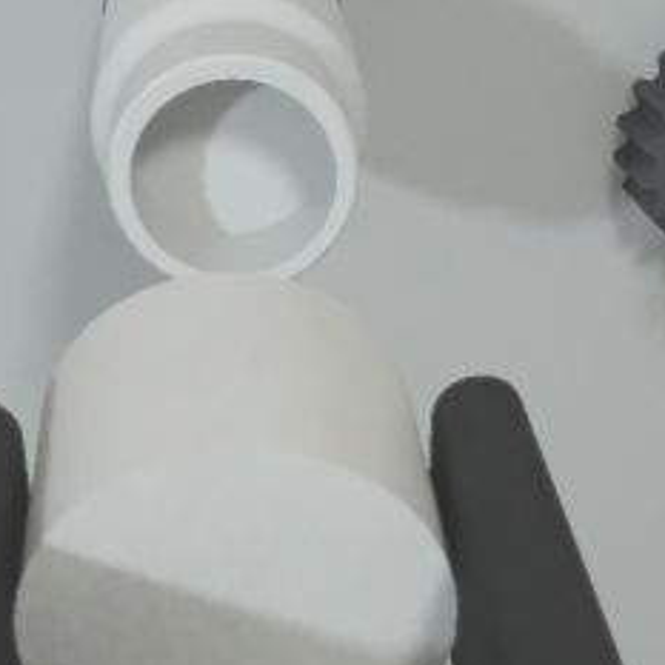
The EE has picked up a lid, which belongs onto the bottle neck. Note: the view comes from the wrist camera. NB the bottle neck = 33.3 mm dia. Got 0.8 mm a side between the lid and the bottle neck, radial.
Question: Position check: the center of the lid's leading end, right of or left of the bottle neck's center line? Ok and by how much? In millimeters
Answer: 2.3 mm left
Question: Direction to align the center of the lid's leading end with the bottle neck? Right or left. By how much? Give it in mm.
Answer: 2.3 mm right
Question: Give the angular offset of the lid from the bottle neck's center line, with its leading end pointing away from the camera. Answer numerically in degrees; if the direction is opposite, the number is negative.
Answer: -2.2
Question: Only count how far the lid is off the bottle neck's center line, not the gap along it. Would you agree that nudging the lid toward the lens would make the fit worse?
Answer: No
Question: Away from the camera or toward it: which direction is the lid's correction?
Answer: Toward the camera.
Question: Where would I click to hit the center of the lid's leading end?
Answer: x=228, y=436
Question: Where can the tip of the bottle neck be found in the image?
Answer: x=233, y=181
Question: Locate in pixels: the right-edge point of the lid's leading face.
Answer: x=412, y=426
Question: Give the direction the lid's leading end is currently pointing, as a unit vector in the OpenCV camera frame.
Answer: [-0.06, -0.59, 0.81]
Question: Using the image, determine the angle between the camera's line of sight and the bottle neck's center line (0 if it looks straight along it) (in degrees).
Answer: 22.2
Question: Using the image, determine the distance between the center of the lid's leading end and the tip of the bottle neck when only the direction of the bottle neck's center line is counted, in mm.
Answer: 55.8
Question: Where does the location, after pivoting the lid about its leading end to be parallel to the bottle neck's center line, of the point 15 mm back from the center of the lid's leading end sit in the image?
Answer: x=231, y=521
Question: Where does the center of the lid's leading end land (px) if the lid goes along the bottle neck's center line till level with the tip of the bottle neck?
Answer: x=218, y=214
